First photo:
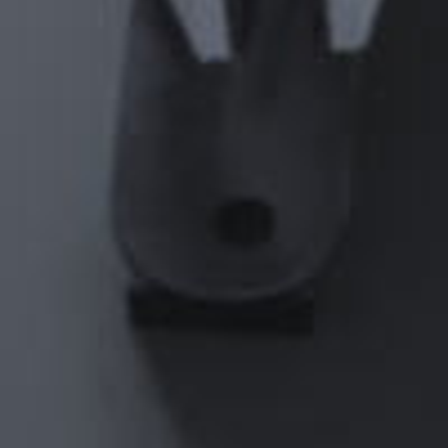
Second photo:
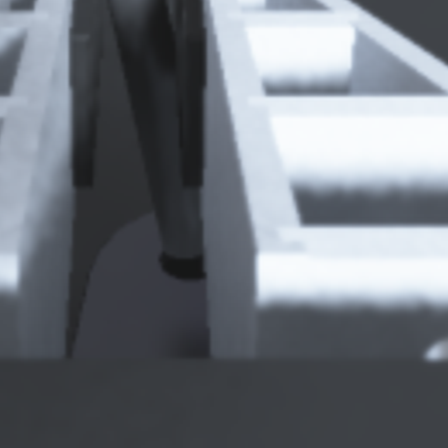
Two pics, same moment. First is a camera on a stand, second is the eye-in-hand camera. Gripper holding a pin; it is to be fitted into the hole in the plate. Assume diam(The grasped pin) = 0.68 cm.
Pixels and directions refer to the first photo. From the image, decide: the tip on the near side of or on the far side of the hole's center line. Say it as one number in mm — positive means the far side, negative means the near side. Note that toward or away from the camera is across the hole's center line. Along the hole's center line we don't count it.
7.1
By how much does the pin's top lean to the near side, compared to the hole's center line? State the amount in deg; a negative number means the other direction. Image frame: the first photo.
0
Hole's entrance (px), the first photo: x=244, y=222
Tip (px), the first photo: x=244, y=141
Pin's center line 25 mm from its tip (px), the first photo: x=266, y=24
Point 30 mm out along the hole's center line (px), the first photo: x=243, y=85
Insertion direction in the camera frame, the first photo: [0.00, 0.51, 0.86]
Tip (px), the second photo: x=188, y=240
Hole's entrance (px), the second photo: x=191, y=258
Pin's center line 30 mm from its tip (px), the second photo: x=144, y=32
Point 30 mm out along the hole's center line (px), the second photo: x=178, y=62
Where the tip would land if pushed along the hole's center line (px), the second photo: x=192, y=295
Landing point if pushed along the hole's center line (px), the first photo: x=244, y=179
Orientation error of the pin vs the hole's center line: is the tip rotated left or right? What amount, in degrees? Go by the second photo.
Right, 7°
